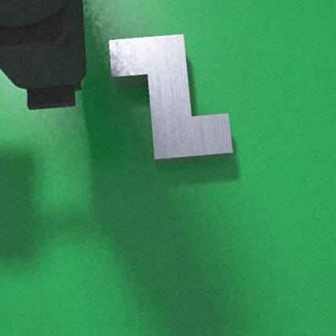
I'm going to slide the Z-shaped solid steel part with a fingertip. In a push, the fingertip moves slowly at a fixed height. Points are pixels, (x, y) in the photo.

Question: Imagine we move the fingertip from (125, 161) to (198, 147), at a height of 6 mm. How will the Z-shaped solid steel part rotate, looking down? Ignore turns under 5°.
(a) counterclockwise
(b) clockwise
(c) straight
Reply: a
